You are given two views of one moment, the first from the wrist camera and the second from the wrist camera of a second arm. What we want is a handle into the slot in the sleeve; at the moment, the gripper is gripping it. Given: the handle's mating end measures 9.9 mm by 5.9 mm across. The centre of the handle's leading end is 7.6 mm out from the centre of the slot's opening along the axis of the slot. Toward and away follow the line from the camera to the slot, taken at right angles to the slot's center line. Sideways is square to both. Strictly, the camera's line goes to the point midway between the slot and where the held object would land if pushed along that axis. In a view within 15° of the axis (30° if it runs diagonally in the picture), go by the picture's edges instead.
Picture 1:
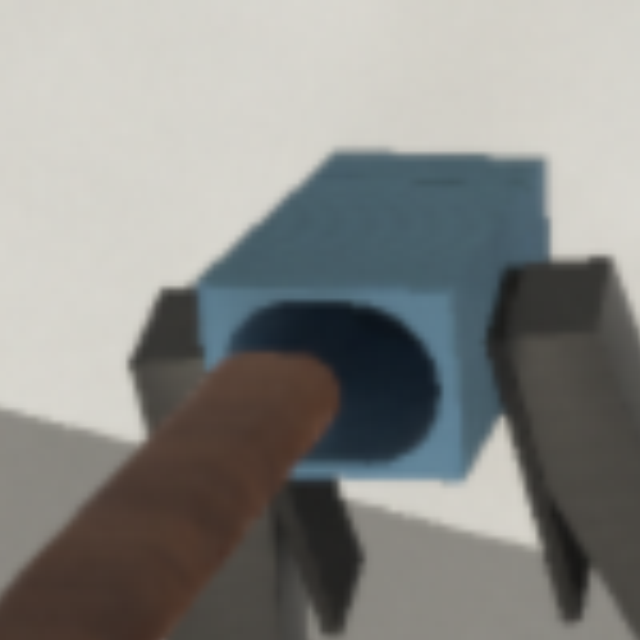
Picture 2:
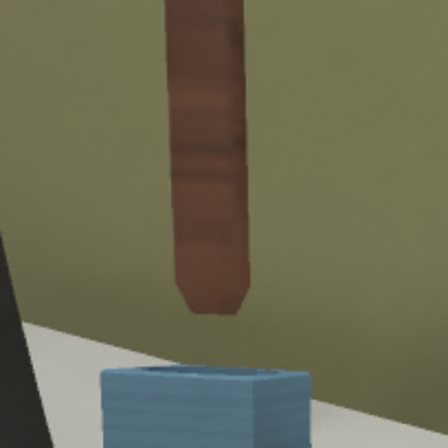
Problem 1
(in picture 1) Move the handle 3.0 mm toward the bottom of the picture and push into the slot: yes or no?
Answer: Yes. It's already straight, so go ahead.
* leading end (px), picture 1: (288, 376)
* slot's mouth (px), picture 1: (331, 384)
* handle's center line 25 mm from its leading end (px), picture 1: (194, 486)
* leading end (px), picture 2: (213, 314)
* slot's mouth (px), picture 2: (211, 370)
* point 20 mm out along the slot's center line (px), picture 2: (207, 218)
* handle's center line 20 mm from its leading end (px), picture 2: (209, 163)
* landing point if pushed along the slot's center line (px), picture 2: (215, 369)
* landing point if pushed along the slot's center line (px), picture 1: (312, 347)
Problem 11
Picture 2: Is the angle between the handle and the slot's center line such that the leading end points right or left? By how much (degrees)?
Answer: 0°
